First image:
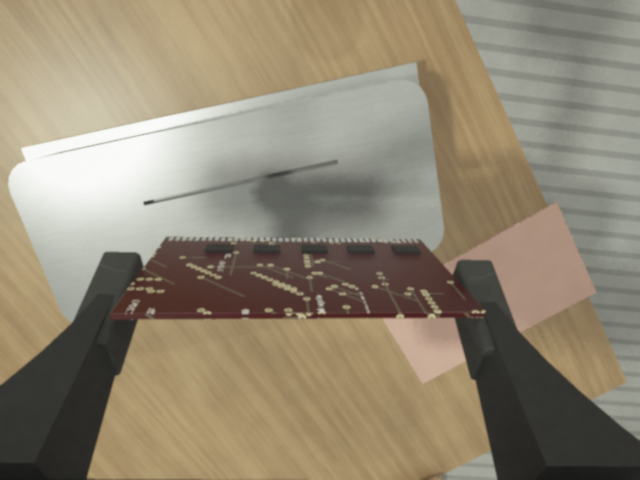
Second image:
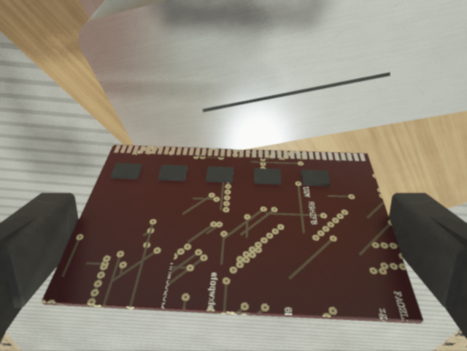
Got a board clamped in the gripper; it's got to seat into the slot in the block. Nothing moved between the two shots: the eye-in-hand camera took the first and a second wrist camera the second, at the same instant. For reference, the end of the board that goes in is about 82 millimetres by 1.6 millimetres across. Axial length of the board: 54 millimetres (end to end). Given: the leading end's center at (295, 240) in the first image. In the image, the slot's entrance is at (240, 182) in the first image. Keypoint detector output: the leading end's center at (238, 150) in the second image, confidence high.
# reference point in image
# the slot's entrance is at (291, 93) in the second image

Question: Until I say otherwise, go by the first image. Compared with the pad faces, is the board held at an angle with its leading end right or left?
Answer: Left
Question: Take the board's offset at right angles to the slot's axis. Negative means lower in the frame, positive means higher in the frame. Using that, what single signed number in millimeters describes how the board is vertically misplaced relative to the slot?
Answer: -9 mm
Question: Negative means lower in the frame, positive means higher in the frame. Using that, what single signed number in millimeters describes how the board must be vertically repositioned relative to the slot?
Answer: +9 mm
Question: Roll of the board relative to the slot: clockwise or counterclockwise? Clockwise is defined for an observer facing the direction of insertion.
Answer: Clockwise
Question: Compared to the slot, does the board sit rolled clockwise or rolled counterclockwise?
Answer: Clockwise
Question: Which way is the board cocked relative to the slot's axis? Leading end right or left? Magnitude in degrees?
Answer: 1° left
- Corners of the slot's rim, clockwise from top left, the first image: (146, 200), (333, 160), (334, 164), (147, 205)
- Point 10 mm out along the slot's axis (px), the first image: (237, 187)
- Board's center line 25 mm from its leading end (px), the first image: (298, 267)
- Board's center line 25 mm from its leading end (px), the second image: (235, 209)
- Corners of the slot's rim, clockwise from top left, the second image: (205, 108), (386, 72), (386, 76), (206, 111)
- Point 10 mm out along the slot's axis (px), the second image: (294, 105)
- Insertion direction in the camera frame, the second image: [0.03, -0.69, 0.72]
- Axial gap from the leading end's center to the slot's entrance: 49 mm
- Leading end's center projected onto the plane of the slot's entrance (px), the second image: (240, 75)
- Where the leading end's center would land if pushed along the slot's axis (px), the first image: (294, 203)
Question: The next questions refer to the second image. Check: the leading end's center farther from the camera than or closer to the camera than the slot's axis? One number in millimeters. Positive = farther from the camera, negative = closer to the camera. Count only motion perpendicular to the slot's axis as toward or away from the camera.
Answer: -11
